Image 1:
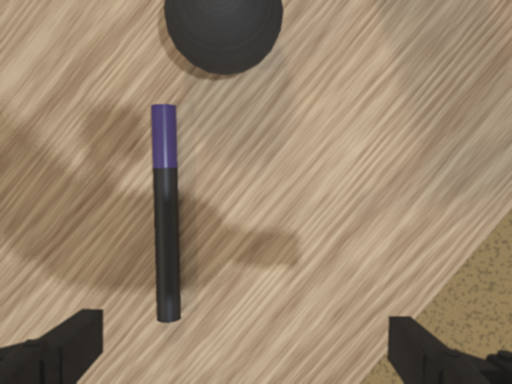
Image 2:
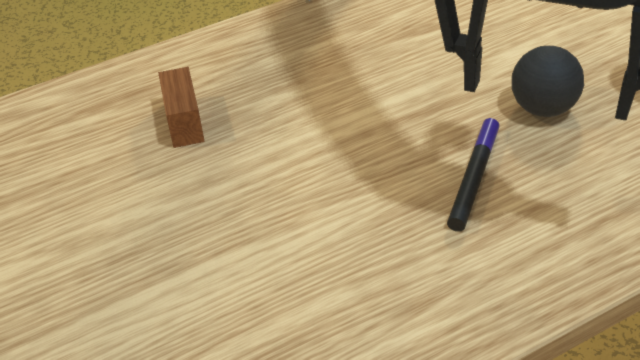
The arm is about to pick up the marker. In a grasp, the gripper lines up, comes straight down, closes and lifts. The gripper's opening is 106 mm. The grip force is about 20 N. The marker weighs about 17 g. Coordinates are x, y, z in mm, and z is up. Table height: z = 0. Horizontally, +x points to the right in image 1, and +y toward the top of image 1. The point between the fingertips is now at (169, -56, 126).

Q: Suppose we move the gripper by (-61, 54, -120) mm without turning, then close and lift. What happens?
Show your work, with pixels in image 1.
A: Open fingertips: (78, 179) and (238, 182)
Their height above the table: 6 mm
Way in: clear.
The fingers overlap it by 10 mm from their tips.
Width at the pads: 16 mm
Once gripped, the pads press on it head-on.
Weight: about 17 g
Center of mass: (166, 213), 21 mm horizontally from the middle of where it's gripped
The pads can hold that.
Answer: It's held firmly, and lifts cleanly.
